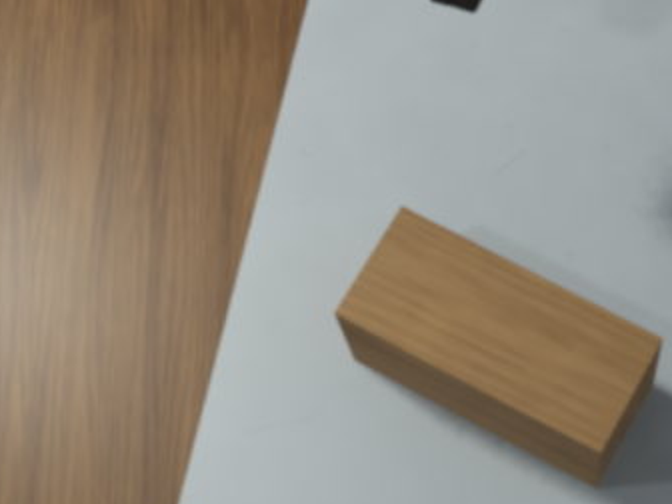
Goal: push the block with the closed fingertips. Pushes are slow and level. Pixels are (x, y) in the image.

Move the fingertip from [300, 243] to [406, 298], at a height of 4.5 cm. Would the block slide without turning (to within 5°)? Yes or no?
Yes
